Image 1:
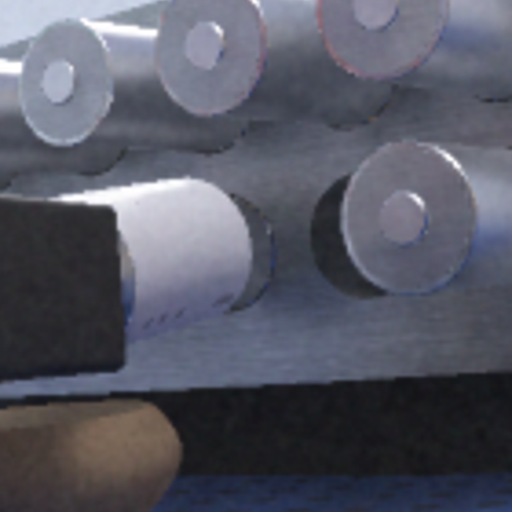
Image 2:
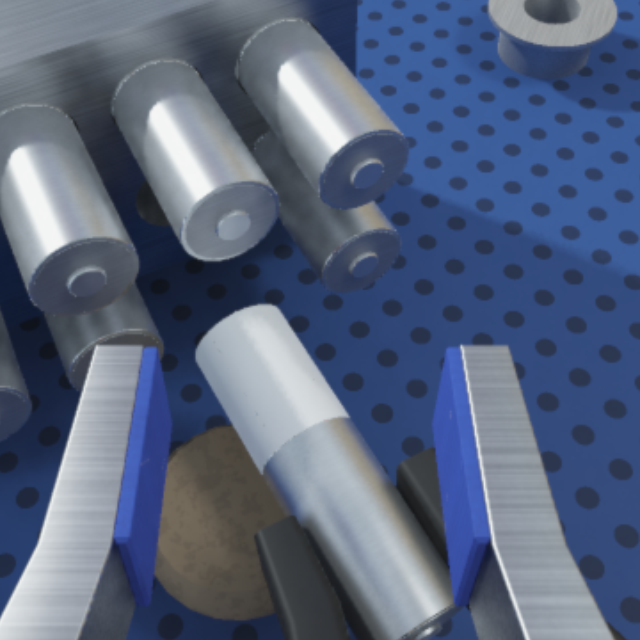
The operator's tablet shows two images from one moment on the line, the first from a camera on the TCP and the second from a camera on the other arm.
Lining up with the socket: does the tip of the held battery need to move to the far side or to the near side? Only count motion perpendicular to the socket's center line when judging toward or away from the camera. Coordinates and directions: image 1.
near side
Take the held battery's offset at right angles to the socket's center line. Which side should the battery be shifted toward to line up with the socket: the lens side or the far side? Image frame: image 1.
the lens side
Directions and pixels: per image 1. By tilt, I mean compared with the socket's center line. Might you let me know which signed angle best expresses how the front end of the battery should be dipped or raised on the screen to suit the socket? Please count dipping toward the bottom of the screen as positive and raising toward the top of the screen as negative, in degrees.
+5.4°
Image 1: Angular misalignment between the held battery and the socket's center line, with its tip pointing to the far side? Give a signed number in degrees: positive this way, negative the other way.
4.3
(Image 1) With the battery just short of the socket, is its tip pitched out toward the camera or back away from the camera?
Back away from the camera
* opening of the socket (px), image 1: [363, 235]
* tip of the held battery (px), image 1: [190, 249]
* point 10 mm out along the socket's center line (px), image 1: [334, 237]
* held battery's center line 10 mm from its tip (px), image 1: [153, 258]
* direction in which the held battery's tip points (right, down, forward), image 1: [0.63, -0.14, 0.76]
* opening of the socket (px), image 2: [178, 193]
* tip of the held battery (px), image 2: [238, 335]
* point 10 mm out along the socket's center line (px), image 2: [193, 219]
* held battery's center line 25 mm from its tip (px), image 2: [295, 429]
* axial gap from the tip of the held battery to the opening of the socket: 45.4 mm
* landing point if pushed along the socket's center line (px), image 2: [164, 199]
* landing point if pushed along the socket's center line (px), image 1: [345, 241]
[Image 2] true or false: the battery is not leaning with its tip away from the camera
true
